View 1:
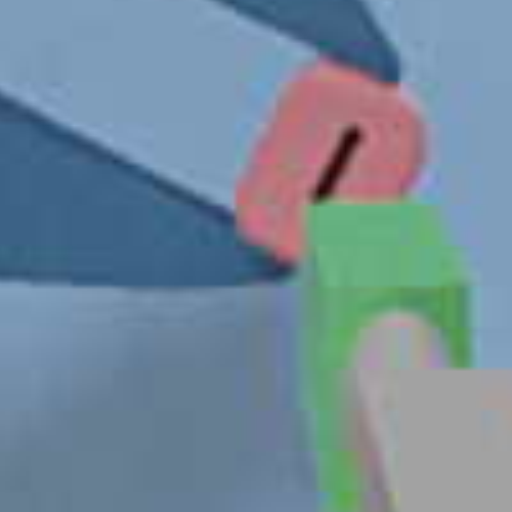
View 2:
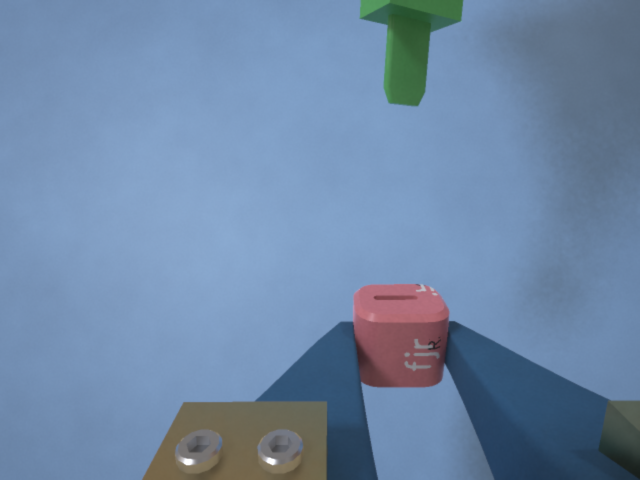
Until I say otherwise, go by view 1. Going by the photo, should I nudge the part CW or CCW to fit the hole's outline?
Nudge it 28° CW.
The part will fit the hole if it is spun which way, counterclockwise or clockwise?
clockwise
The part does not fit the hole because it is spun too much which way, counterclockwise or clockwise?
counterclockwise
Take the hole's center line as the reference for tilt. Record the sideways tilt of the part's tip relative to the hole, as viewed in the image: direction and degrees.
Left, 6°
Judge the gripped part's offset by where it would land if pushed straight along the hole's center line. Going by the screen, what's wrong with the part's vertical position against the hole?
It's low
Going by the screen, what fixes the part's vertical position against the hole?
Bring it higher
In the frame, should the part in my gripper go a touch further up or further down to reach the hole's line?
up
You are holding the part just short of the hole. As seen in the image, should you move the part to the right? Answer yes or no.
No
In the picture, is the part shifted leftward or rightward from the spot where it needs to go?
It's shifted rightward.
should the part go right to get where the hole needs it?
no
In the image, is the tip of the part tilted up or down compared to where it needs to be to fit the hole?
up
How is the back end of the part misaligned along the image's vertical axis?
Tilted down
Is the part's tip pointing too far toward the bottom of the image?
No
